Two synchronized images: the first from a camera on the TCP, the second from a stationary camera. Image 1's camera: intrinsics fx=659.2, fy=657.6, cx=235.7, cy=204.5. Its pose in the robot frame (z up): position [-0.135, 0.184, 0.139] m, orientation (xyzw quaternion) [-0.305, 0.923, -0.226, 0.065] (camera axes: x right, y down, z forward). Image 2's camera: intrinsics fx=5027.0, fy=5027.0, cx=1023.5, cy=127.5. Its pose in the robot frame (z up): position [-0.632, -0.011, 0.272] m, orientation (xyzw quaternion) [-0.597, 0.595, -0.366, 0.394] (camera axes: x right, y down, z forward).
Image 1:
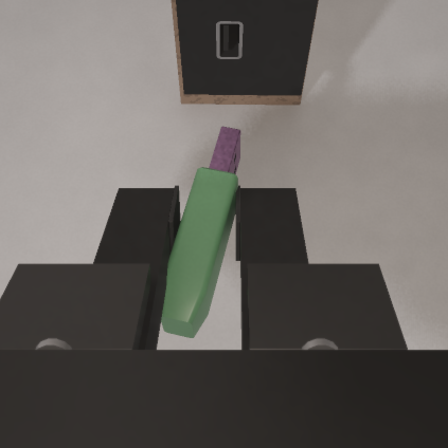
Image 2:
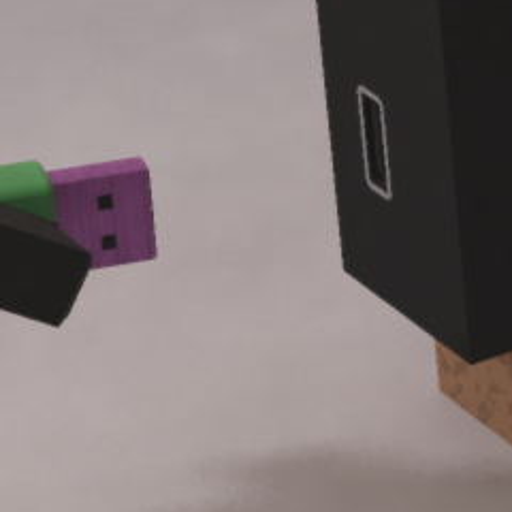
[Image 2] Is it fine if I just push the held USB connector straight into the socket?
No. Tilt the held USB connector's back end 7.4° toward the bottom of the picture and 11.2° to the near side, pivoting on its tip. Shift the held USB connector 0.8 mm to the far side. Then slide it straight in.
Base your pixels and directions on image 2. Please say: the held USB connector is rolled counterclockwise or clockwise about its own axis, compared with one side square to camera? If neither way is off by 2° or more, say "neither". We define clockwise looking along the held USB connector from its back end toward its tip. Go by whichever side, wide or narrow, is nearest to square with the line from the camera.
clockwise
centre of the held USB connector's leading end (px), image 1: (231, 142)
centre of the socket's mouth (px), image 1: (229, 40)
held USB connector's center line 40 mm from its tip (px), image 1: (185, 301)
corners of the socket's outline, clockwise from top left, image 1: (219, 23), (239, 23), (238, 57), (219, 56)
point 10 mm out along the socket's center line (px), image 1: (229, 72)
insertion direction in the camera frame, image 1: [0.00, -0.89, 0.46]
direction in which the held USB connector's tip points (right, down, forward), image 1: [0.23, -0.85, 0.47]
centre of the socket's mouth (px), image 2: (374, 142)
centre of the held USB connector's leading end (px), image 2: (149, 207)
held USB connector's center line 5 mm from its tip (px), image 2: (108, 214)
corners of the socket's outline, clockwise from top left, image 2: (360, 90), (379, 103), (388, 194), (369, 181)
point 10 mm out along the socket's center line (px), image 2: (302, 164)
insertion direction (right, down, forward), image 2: [0.82, -0.27, 0.51]
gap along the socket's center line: 31.0 mm
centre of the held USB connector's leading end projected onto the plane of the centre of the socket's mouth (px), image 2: (376, 139)
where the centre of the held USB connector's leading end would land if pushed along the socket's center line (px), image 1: (231, 38)
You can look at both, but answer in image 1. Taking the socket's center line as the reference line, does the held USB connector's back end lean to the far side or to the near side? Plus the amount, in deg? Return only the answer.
near side, 1.7°
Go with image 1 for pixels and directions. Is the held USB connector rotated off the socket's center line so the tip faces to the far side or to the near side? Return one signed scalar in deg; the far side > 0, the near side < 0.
1.7
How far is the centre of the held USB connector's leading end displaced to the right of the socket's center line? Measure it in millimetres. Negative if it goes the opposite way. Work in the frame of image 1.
0.6
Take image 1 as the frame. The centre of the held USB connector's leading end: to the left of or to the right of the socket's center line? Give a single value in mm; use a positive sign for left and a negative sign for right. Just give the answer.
-0.6
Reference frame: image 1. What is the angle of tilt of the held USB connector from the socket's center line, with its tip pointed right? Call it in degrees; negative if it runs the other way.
13.3
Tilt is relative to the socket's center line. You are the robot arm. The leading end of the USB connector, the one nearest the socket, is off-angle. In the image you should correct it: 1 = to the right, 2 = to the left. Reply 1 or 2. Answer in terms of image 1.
2
